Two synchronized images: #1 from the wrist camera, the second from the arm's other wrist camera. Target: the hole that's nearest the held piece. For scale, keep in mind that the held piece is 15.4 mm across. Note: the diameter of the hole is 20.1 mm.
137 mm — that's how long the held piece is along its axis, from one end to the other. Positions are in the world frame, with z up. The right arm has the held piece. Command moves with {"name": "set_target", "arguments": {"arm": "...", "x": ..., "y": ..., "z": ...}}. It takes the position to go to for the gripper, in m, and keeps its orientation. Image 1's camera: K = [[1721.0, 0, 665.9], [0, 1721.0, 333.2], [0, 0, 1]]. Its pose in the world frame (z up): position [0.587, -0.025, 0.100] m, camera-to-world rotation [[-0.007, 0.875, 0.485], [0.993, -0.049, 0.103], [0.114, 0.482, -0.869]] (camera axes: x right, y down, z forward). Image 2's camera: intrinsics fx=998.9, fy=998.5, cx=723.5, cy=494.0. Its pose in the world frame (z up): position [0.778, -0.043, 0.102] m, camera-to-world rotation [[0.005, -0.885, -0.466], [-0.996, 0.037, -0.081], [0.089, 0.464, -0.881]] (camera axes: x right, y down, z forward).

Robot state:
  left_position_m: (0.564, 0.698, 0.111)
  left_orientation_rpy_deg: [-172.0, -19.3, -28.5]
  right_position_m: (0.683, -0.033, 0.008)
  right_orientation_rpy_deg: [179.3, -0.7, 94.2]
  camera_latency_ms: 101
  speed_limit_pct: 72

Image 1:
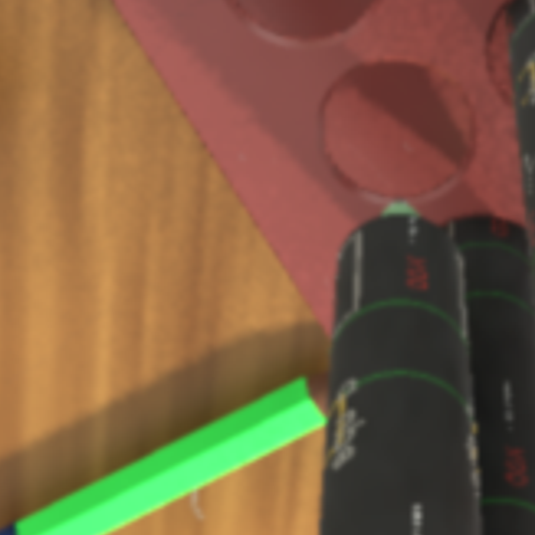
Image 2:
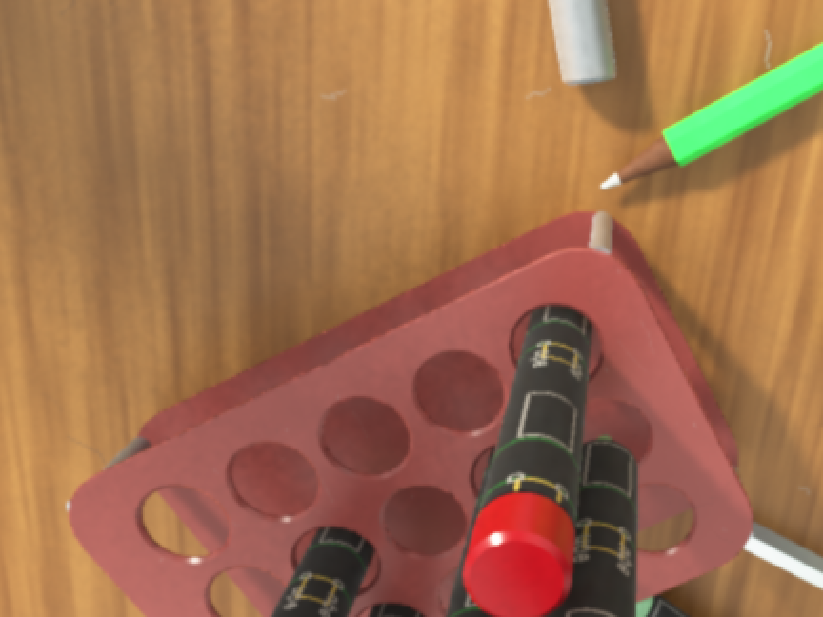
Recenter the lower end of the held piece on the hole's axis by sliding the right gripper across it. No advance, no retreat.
{"name": "set_target", "arguments": {"arm": "right", "x": 0.677, "y": -0.033, "z": 0.008}}
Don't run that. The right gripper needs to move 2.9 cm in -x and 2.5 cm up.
{"name": "set_target", "arguments": {"arm": "right", "x": 0.654, "y": -0.033, "z": 0.033}}
